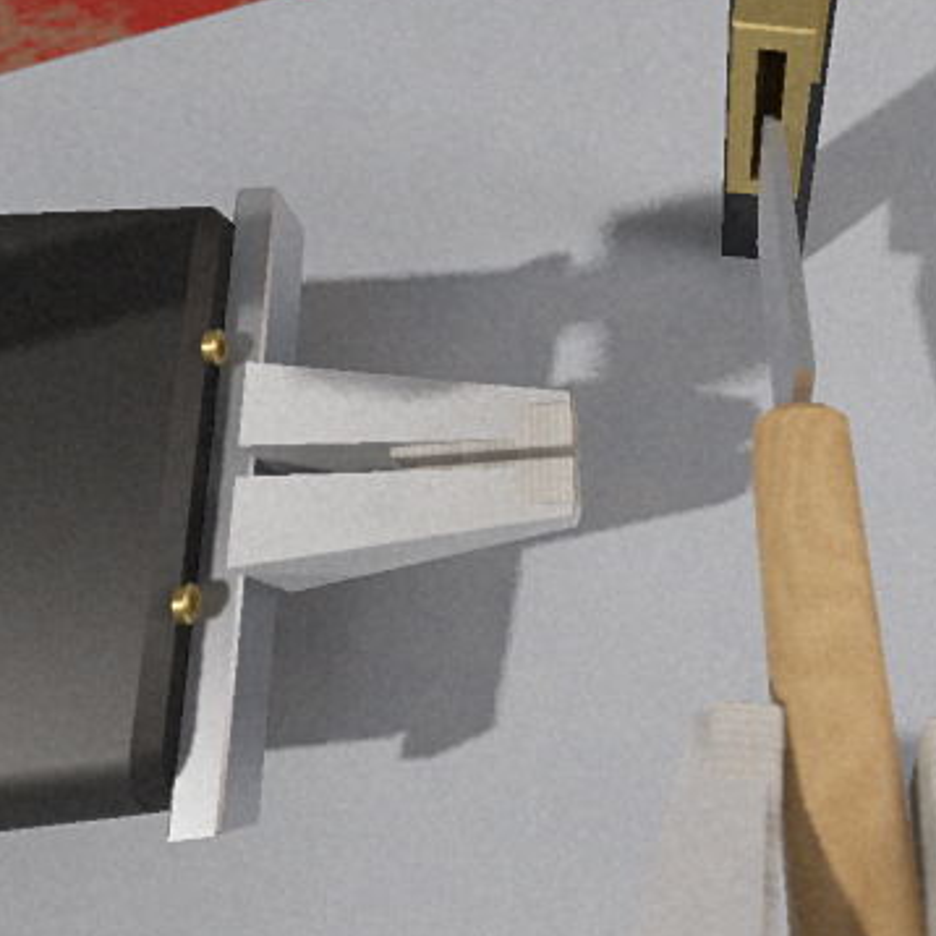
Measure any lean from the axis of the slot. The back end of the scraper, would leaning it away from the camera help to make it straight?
Yes

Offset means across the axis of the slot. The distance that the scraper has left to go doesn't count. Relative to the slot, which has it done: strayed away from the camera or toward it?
away

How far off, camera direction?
5.3 mm too far from the camera.

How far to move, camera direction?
5.3 mm toward the camera.

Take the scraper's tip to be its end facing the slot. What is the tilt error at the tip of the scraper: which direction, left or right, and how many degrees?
Left, 9°

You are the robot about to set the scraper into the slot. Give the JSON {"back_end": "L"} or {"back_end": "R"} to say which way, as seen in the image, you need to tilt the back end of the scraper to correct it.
{"back_end": "L"}
